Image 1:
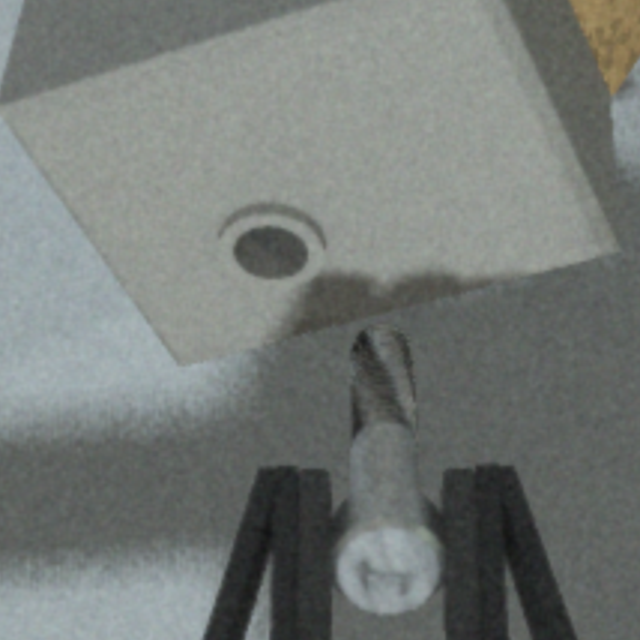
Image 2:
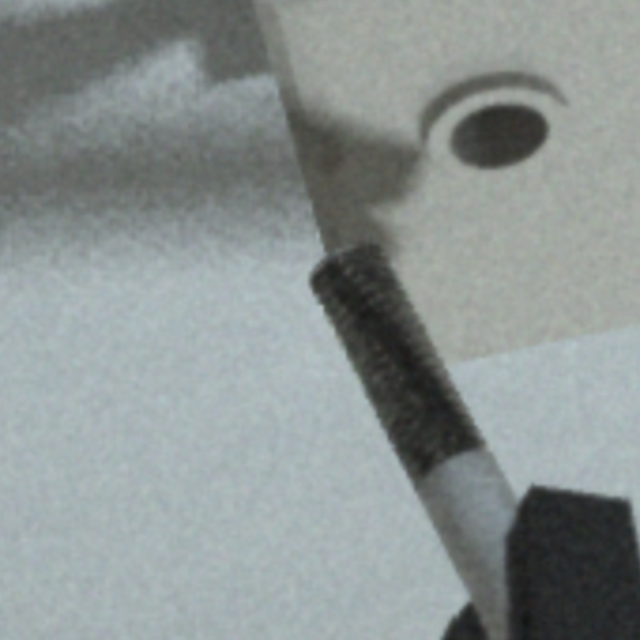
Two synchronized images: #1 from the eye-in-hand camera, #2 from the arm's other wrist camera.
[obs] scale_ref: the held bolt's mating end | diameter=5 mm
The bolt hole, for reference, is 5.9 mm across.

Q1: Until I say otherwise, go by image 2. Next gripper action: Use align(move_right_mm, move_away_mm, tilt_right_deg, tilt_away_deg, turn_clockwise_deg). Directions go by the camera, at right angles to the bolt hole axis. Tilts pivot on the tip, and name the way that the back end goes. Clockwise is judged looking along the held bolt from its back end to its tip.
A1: align(10.3, -5.4, -16, -10, 0)
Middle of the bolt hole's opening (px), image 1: (270, 253)
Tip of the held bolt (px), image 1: (382, 349)
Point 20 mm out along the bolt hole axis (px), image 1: (248, 451)
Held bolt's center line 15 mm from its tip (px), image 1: (385, 450)
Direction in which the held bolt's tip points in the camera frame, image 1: [-0.01, -0.43, 0.90]
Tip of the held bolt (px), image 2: (344, 265)
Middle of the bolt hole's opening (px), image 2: (499, 136)
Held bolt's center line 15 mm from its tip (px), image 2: (456, 476)
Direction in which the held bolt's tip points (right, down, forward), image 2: [-0.44, -0.79, 0.43]
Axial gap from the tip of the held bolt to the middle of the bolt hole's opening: 3 mm
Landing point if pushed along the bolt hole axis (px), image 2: (338, 226)
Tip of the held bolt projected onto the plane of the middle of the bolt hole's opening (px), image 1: (383, 322)
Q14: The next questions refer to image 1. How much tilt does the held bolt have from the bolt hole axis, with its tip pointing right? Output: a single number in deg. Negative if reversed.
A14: -2
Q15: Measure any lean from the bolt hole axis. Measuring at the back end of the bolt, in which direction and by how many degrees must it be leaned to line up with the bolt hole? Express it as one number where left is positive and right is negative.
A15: +2°
